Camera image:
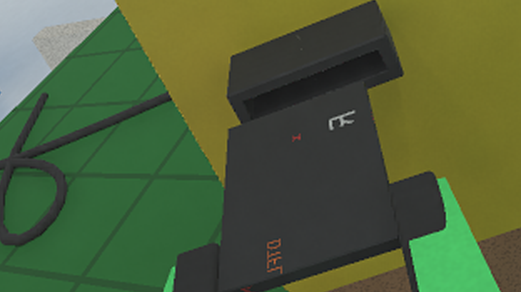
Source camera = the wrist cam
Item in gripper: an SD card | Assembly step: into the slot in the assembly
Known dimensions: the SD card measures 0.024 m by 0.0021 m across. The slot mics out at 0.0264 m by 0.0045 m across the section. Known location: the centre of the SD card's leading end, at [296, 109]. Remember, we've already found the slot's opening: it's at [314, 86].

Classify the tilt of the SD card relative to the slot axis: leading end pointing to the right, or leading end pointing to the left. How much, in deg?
Left, 1°

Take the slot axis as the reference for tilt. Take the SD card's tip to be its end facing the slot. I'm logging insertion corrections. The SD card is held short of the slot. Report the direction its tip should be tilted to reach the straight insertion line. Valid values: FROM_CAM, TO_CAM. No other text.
FROM_CAM

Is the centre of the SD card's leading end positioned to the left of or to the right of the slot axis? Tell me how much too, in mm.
Left, 3.3 mm

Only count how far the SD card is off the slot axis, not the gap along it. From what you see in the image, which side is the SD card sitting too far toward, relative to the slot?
The left

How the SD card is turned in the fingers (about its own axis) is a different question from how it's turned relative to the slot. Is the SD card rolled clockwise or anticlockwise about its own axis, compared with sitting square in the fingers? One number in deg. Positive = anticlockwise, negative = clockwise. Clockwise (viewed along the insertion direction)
0

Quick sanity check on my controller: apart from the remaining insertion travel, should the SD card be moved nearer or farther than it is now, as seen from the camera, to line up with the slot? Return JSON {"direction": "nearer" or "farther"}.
{"direction": "farther"}

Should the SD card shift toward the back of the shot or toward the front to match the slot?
Toward the back

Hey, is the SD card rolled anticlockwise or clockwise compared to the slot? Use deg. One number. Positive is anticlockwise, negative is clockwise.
-1

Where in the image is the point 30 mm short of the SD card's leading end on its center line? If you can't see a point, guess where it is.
[308, 258]

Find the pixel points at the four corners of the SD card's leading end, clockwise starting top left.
[228, 128], [362, 79], [367, 89], [233, 137]

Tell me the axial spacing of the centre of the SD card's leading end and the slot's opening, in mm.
10.4 mm

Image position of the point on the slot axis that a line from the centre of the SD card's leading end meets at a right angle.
[318, 121]

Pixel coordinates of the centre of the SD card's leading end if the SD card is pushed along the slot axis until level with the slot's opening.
[295, 74]
